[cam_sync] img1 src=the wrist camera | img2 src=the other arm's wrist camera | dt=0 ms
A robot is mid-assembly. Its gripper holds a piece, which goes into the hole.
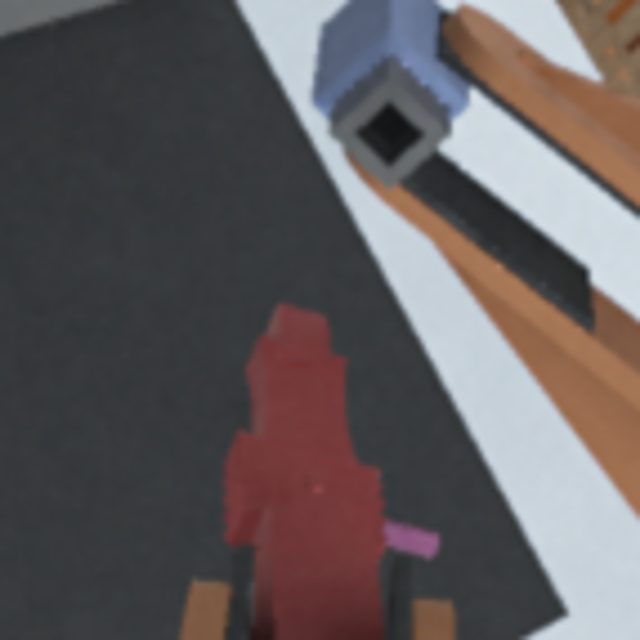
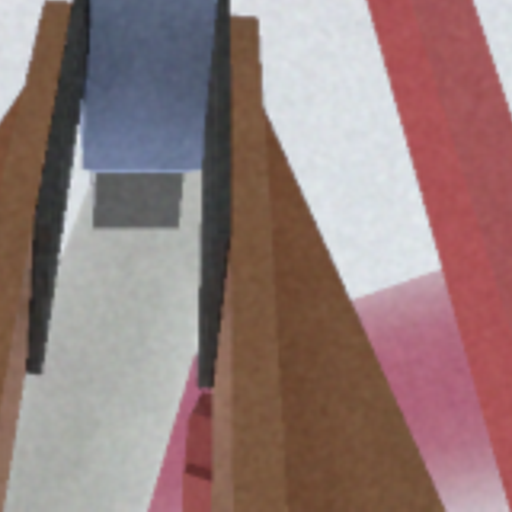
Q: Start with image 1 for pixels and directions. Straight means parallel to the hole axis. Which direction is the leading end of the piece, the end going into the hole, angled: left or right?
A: left
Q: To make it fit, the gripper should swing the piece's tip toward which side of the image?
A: Right
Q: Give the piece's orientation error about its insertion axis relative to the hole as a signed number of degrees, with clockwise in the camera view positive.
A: -24.9°
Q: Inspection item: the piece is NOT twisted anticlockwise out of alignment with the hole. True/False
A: False
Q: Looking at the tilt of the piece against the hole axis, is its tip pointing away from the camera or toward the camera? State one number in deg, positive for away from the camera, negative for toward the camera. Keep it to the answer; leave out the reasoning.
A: -4.4
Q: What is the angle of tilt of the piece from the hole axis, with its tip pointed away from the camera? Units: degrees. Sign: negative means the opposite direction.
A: -4.4
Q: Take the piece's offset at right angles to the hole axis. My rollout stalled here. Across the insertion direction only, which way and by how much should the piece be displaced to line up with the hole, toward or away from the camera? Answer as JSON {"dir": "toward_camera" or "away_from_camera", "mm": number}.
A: {"dir": "toward_camera", "mm": 7.5}
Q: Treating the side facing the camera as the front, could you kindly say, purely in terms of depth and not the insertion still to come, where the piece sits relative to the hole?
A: Behind it
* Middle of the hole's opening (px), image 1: [389, 134]
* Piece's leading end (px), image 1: [294, 327]
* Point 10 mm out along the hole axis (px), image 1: [388, 175]
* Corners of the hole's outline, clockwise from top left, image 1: [353, 133], [389, 100], [426, 134], [389, 167]
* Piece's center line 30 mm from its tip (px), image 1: [306, 550]
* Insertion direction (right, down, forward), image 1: [0.06, -0.34, 0.94]
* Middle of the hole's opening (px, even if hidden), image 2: [133, 200]
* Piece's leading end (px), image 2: [214, 406]
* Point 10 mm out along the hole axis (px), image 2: [127, 281]
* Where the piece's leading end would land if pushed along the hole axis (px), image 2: [235, 196]
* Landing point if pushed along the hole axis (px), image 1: [309, 198]
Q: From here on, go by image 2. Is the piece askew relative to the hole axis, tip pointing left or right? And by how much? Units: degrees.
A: Left, 0.8°
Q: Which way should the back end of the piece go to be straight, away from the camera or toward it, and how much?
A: Away from the camera, 6.8 degrees.
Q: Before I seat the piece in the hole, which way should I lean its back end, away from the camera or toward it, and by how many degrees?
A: Away from the camera, by 6.8 degrees.
